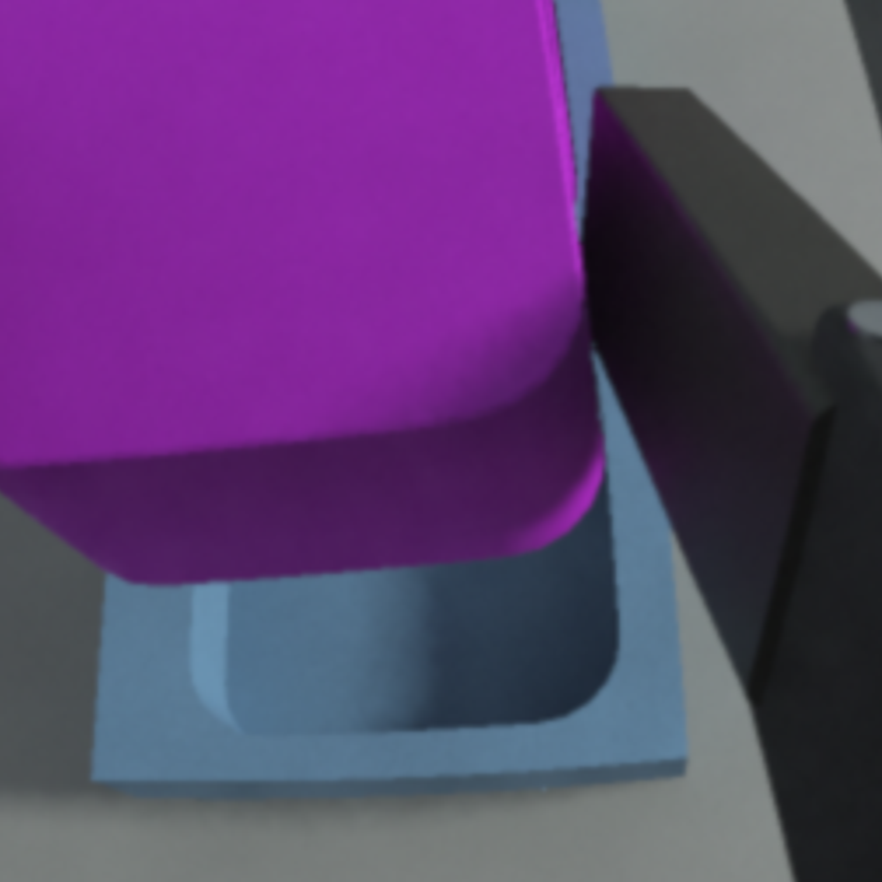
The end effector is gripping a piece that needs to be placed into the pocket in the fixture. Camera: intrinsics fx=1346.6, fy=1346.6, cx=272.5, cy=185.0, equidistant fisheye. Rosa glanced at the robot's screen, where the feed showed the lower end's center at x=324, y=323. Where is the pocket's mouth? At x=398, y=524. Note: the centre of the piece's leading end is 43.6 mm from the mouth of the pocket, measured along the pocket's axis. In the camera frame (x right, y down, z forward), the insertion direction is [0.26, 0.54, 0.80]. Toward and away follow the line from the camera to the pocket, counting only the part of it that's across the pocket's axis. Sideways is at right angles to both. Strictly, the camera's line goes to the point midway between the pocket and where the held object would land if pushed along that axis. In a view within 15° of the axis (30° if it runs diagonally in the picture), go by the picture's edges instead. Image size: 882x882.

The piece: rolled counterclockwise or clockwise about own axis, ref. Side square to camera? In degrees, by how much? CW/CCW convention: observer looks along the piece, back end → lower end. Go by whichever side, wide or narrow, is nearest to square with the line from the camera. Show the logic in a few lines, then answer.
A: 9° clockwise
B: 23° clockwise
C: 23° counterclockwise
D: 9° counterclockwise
Across its lower end, its midline runs from x=82, y=352 to x=584, y=288
Square to the camera, that would run from x=95, y=442 to x=551, y=201
So it's rolled about 23° clockwise
Answer: B
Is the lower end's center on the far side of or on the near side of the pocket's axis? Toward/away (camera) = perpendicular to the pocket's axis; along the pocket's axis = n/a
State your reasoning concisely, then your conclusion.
Lower end at x=324, y=323, pocket at x=398, y=524
Gap along the axis ≈ 43.6 mm
Pushed straight in, it lands at x=400, y=475
Its miss has a component of 42.5 px to the far side
Scale that way ≈ 7.11 px/mm
Offset = 42.5 / 7.11 = 6.0 mm
Answer: Far side
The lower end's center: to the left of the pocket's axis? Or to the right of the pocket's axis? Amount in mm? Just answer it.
3.2 mm right
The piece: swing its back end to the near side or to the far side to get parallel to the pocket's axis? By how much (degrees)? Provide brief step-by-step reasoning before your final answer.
If it were straight, the piece would be seen about 31° from end-on
It's seen about 29° from end-on
Its back end leans 31 - 29 = 2° to the near side, so its lower end points to the far side
Answer: 2° to the far side
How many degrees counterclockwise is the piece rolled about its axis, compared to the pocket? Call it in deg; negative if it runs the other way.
1
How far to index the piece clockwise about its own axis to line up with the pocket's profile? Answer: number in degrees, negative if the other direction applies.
1
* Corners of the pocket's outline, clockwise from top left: x=206, y=355, x=593, y=314, x=625, y=716, x=186, y=737
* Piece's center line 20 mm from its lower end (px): x=273, y=226
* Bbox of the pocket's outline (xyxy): [186, 314, 625, 737]
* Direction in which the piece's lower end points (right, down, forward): [0.26, 0.52, 0.81]
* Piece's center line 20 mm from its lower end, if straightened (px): x=273, y=221
